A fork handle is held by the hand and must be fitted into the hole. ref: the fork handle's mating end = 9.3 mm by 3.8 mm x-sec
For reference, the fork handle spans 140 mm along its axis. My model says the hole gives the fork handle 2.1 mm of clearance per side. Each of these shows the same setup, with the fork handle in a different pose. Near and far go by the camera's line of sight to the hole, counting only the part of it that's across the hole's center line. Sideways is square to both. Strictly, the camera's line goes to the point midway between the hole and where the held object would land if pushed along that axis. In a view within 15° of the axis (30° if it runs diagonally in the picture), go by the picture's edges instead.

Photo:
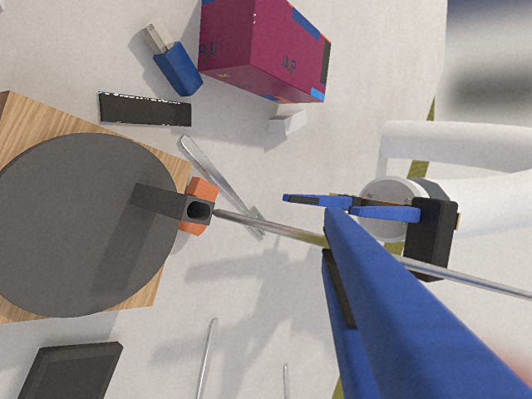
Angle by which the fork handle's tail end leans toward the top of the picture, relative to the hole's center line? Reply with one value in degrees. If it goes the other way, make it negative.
0

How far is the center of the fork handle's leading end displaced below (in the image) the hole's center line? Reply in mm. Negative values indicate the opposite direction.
-1.4

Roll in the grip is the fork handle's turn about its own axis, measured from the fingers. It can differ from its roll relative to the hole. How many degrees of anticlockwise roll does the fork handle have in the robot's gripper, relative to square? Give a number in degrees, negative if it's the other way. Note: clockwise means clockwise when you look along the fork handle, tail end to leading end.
-25

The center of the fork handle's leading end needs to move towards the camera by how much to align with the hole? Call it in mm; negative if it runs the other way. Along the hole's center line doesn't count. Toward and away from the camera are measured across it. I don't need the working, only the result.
-1.0

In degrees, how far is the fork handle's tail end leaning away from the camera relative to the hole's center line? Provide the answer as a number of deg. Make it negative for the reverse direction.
0
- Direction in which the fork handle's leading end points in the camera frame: [-0.80, -0.16, 0.57]

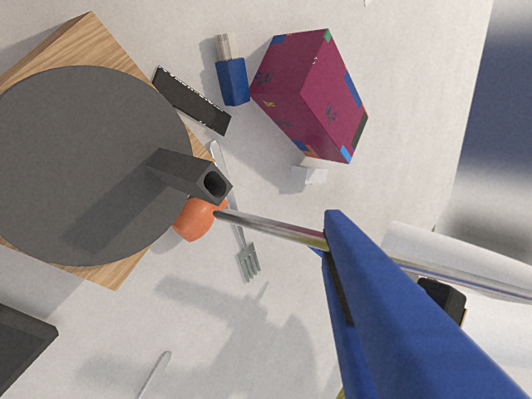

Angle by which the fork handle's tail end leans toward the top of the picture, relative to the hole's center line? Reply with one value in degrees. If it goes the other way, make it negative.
+6

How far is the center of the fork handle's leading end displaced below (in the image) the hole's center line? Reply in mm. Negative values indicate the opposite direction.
+10.3

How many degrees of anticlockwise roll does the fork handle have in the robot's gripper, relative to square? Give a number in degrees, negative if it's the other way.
-7

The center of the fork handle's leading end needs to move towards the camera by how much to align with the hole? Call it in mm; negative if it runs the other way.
+4.7

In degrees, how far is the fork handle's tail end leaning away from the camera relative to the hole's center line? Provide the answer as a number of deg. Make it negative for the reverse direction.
+2
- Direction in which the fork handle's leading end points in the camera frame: [-0.80, -0.16, 0.58]

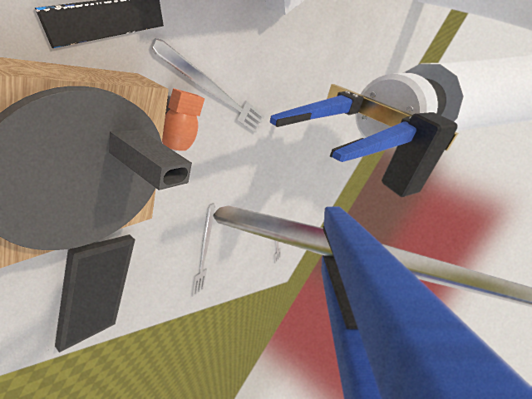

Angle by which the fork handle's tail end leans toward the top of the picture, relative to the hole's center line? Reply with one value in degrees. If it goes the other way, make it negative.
+15

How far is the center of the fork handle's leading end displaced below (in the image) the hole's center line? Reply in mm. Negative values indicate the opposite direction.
+2.5

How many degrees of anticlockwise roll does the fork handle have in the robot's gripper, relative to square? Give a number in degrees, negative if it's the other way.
+28

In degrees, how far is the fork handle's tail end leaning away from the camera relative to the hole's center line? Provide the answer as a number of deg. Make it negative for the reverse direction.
-15
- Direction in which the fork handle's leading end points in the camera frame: [-0.80, -0.16, 0.58]

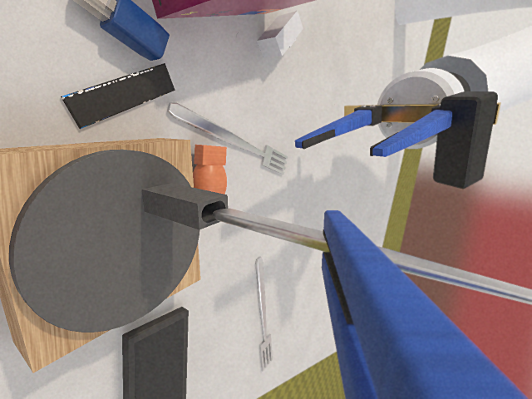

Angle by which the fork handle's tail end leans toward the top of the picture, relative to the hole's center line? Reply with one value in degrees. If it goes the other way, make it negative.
0

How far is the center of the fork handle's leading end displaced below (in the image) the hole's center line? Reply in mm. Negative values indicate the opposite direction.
0.0

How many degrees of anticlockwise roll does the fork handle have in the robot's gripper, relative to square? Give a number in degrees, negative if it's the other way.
0

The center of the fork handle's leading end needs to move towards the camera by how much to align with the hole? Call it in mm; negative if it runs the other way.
0.0

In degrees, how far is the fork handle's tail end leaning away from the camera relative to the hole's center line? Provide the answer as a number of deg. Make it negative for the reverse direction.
0
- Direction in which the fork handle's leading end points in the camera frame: [-0.80, -0.16, 0.58]

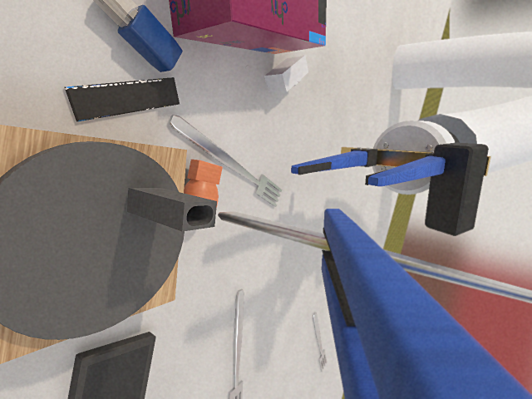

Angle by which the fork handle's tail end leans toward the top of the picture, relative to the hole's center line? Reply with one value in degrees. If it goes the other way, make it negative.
0

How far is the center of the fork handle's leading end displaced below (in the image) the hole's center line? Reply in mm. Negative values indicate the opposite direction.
-2.9

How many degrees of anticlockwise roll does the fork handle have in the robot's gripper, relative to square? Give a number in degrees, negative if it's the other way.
-13

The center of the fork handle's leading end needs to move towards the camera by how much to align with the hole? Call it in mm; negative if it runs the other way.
+10.6

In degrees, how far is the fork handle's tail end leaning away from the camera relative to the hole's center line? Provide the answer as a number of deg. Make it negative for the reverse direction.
-4
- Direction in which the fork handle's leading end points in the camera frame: [-0.76, -0.14, 0.64]

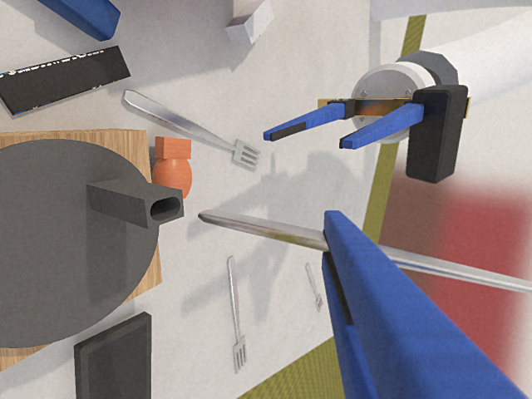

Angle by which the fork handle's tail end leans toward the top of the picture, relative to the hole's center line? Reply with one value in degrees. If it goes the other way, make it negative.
+2

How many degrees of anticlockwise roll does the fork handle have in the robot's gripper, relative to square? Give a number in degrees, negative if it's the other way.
0

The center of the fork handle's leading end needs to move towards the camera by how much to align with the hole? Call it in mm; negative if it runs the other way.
+9.5

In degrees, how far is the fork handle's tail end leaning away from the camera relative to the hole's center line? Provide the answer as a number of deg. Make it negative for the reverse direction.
+7
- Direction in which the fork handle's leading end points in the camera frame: [-0.89, -0.16, 0.42]

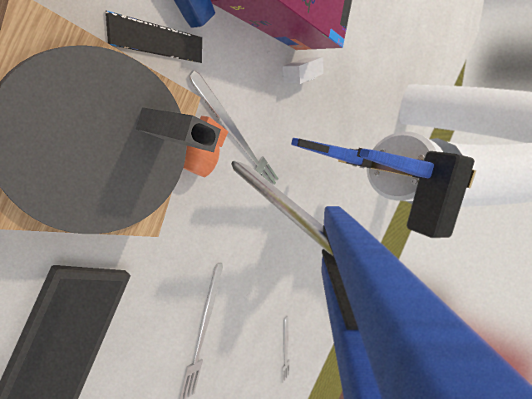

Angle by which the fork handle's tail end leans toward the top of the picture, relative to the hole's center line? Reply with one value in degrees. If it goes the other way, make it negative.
-18

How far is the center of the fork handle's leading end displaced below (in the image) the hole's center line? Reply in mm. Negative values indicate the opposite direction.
+8.5

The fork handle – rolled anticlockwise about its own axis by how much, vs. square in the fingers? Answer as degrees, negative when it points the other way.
-18

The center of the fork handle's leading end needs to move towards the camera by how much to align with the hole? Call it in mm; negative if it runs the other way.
+4.1

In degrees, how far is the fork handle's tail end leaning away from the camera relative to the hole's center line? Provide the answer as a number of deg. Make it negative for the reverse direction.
-3
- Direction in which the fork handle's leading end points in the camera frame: [-0.63, -0.55, 0.55]

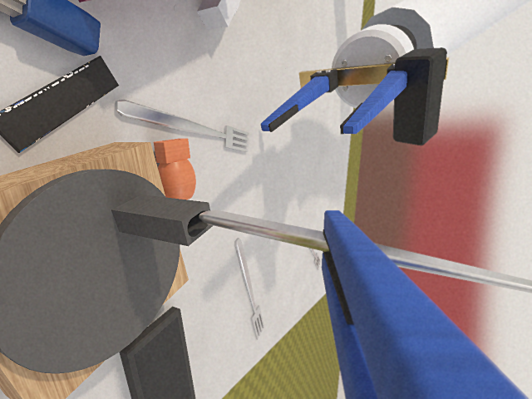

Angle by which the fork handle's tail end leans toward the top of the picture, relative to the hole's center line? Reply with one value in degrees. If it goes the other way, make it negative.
-3

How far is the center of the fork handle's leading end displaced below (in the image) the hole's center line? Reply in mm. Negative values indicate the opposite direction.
-3.5

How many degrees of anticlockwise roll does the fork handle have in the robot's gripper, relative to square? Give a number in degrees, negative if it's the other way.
0

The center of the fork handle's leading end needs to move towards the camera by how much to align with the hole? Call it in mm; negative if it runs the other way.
-2.3

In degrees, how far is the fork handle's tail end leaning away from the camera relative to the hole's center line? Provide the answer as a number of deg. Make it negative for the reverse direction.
+1
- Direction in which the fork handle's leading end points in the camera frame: [-0.89, -0.15, 0.43]
